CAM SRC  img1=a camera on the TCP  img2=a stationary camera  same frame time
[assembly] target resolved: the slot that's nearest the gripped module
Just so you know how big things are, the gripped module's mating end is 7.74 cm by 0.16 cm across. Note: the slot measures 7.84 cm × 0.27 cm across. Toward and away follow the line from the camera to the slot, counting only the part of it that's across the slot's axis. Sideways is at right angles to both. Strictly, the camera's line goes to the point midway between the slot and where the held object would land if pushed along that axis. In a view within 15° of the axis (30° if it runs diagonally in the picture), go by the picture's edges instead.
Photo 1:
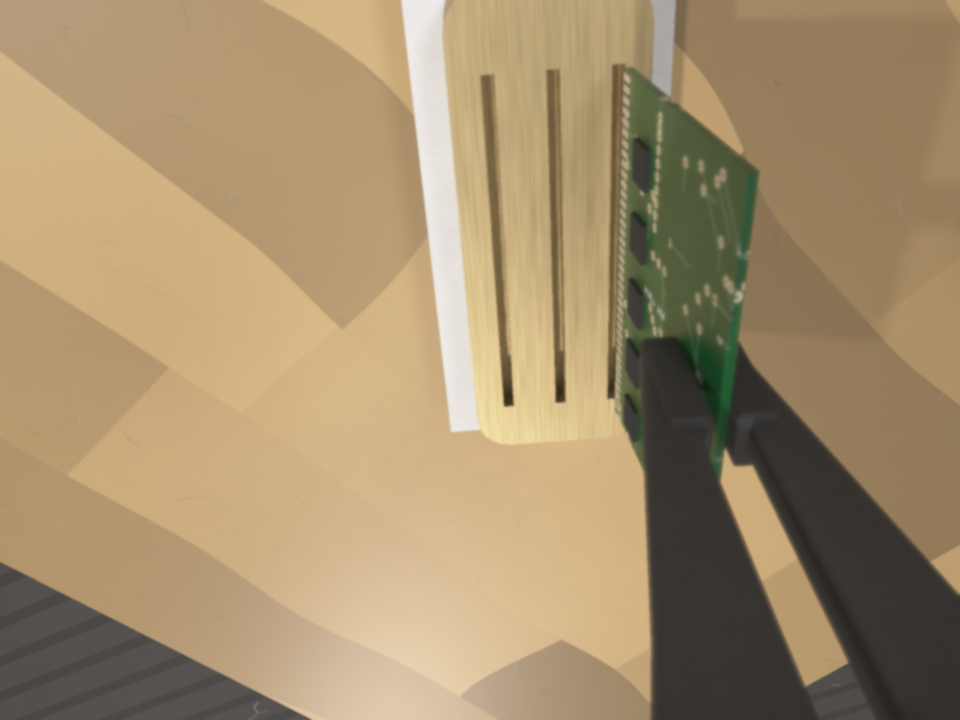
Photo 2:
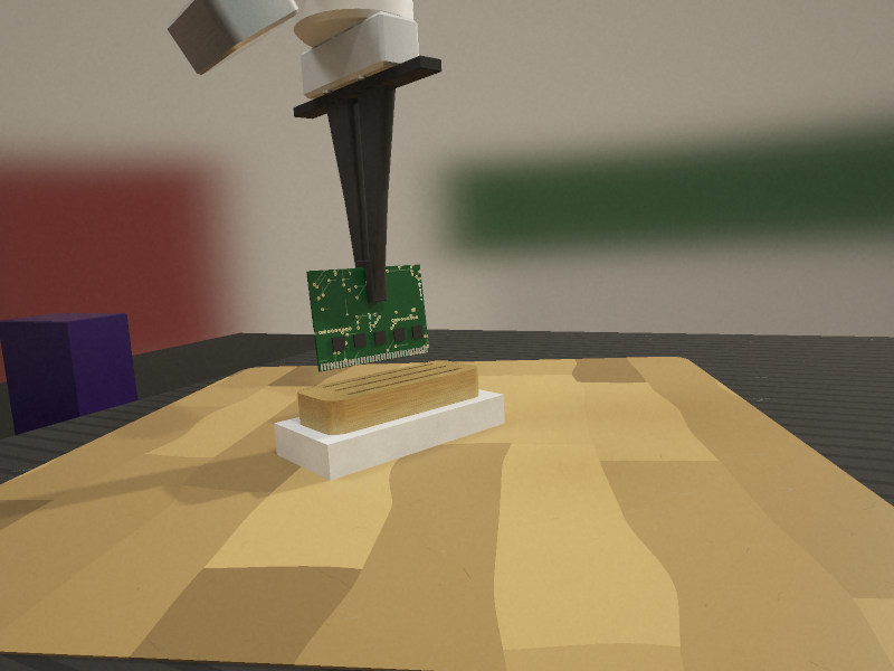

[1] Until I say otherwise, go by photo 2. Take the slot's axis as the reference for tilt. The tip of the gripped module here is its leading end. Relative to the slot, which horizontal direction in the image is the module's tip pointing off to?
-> Right
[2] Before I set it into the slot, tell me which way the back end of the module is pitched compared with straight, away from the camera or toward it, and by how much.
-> Away from the camera by 6°
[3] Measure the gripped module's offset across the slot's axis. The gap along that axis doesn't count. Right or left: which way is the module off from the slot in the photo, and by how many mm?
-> Left, 1.6 mm
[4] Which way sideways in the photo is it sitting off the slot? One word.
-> left
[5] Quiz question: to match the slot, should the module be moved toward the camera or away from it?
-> Away from it
